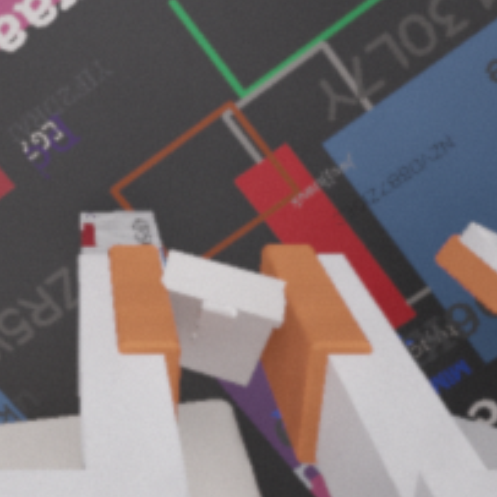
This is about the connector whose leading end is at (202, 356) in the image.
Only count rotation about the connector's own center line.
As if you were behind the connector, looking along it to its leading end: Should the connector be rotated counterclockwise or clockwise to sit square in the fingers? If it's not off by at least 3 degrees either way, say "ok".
Counterclockwise
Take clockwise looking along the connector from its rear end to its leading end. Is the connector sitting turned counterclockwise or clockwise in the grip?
Clockwise
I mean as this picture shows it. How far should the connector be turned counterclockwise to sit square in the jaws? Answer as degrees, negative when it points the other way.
18
